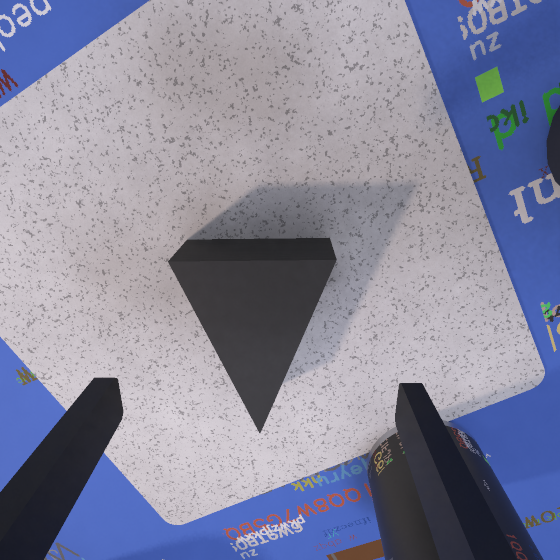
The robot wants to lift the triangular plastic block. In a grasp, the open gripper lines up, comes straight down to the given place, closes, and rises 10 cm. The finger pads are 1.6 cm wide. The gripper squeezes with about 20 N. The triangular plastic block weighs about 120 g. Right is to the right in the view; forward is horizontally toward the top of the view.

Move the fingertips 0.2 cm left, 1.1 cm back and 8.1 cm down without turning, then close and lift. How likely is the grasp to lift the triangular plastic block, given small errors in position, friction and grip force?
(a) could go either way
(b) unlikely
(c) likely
c

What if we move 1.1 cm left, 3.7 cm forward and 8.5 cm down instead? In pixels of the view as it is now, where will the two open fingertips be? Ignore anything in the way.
[155, 218] and [338, 220]

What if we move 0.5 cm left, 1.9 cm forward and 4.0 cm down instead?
[141, 291] and [364, 294]

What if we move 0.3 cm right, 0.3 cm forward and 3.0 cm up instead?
[84, 462] and [441, 471]

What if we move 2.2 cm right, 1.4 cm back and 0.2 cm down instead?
[193, 428] and [457, 433]

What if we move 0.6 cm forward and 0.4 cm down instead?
[122, 371] and [396, 376]
